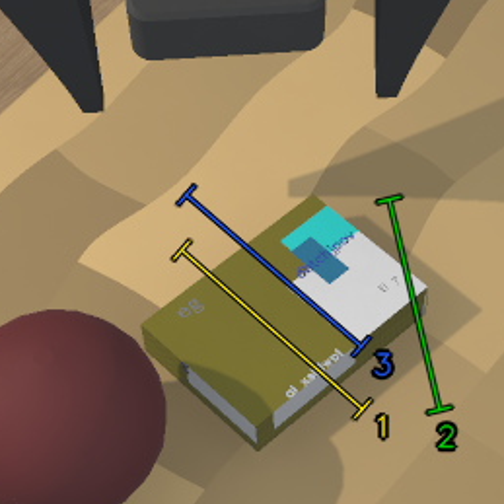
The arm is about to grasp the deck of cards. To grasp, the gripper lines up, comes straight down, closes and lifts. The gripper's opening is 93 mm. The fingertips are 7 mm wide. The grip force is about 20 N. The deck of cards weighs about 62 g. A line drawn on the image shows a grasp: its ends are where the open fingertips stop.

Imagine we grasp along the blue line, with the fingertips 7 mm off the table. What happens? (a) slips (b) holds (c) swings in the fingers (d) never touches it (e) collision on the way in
e
